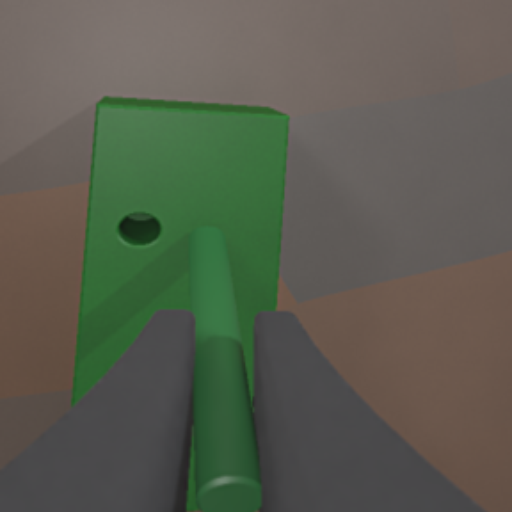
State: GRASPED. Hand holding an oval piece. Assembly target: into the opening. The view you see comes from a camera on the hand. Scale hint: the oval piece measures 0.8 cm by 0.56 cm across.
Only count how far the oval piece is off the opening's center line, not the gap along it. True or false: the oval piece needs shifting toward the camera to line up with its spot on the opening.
True
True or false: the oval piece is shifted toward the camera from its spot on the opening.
False
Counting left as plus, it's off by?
-14.0 mm
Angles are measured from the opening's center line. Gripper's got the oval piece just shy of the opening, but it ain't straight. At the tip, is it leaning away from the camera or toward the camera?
Toward
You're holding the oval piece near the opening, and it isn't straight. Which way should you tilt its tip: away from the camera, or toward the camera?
away
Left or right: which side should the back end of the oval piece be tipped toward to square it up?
Right
